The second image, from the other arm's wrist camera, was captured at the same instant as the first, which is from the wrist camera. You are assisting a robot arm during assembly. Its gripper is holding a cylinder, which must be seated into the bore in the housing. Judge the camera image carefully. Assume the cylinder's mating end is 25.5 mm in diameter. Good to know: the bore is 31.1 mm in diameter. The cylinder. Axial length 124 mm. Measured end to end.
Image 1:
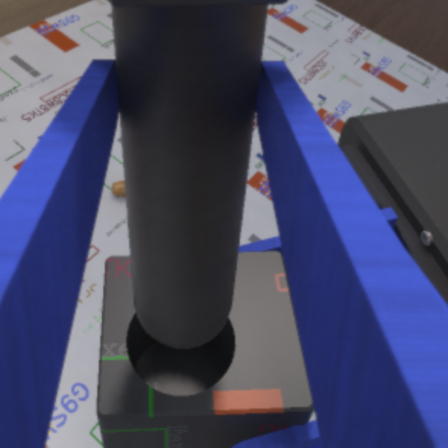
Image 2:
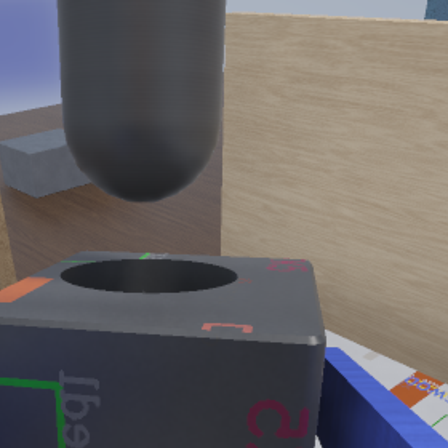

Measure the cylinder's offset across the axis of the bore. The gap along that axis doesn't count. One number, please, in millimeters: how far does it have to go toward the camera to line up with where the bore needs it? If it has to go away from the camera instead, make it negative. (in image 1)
-1 mm
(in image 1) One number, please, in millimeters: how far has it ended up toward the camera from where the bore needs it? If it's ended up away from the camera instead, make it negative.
+1 mm
